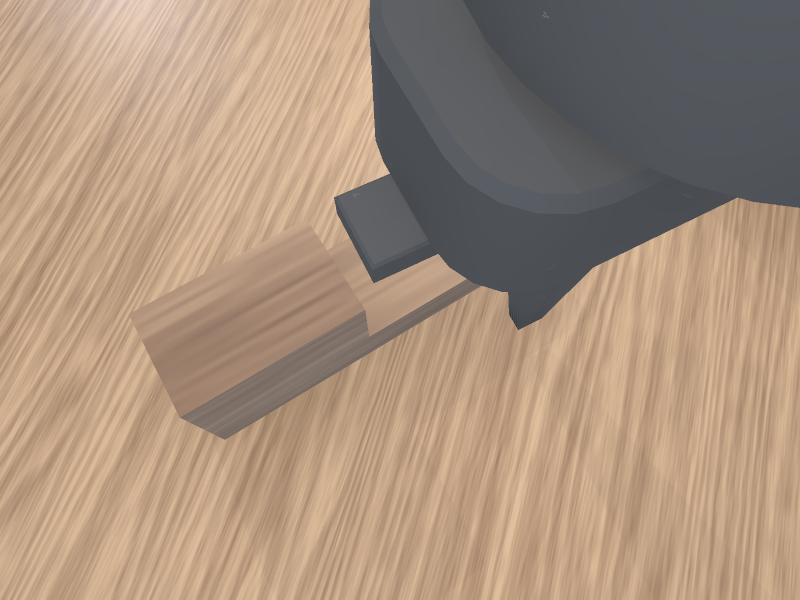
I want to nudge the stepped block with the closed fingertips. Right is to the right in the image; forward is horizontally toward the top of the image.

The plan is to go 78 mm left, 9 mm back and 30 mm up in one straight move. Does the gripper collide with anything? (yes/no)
yes
